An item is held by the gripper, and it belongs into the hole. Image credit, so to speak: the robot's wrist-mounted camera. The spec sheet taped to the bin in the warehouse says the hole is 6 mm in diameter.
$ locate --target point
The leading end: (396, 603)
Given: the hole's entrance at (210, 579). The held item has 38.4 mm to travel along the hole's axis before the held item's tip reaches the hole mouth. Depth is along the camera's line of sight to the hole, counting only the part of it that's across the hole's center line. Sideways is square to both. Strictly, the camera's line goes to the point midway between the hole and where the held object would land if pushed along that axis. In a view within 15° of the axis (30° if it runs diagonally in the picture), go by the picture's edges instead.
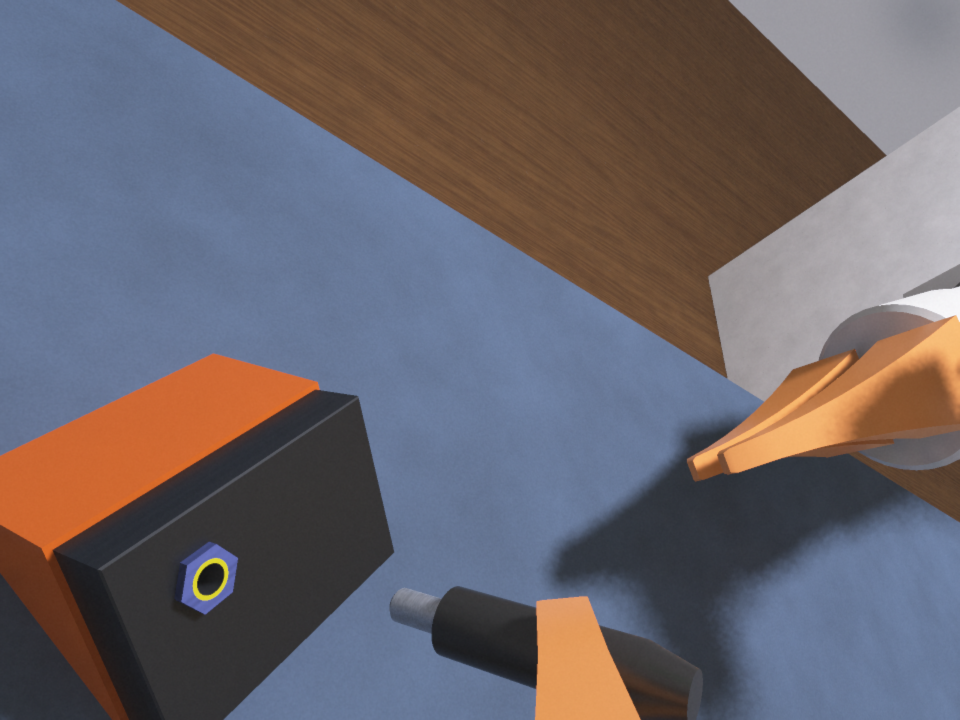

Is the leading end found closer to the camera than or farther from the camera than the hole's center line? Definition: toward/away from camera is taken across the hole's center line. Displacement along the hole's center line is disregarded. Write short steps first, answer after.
Leading end at (396, 603), hole at (210, 579)
Gap along the axis ≈ 38.4 mm
Pushed straight in, it lands at (241, 550)
Its miss has a component of 16.2 px farther from the camera
Scale that way ≈ 3.96 px/mm
Offset = 16.2 / 3.96 = 4.1 mm
Answer: farther
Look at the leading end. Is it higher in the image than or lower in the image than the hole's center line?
higher
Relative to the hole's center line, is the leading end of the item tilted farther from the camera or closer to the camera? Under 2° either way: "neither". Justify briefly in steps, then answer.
If it were straight, the item would be seen about 56° from end-on
It's seen about 55° from end-on
Its rear end leans 56 - 55 = 1° closer to the camera, so its leading end points farther from the camera
Answer: neither
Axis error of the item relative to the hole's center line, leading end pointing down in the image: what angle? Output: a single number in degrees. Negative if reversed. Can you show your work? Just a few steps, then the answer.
Leading end at (396, 603)
30 mm back along its center line: (561, 655)
If it were straight, that would be at (561, 660)
The difference has a component of 4.4 px up in the image
At about 7.48 px/mm, that's 4.4 / 7.48 = 0.6 mm
Its rear end leans asin(0.6 / 30) = 1° that way, so its leading end points down in the image
Answer: 1
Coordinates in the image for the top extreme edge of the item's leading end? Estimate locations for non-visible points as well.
(400, 592)
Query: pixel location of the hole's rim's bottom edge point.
(203, 595)
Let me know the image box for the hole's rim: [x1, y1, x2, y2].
[196, 562, 224, 595]
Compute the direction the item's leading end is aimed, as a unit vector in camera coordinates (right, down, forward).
[-0.84, -0.06, 0.54]
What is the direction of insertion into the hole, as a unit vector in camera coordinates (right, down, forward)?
[-0.84, -0.09, 0.53]
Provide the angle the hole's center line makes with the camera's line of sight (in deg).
42°
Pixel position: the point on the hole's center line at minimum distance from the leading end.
(367, 640)
